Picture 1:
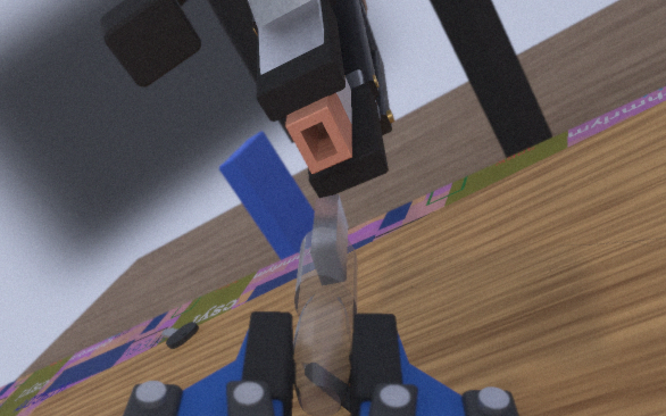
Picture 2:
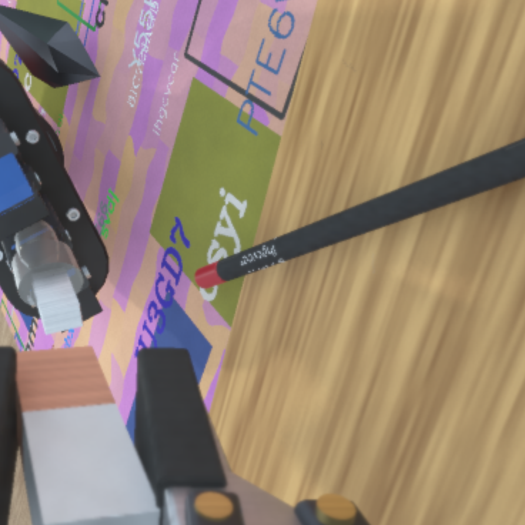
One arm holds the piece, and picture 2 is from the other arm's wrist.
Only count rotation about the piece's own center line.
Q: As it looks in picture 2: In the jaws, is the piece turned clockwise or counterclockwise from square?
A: Clockwise
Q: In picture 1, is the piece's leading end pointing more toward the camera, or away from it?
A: Away
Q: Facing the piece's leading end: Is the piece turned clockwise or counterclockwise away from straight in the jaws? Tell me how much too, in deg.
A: Clockwise, 16°
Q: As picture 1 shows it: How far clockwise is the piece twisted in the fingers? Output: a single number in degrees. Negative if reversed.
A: -16
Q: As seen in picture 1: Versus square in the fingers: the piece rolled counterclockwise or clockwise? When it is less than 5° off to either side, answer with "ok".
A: Counterclockwise
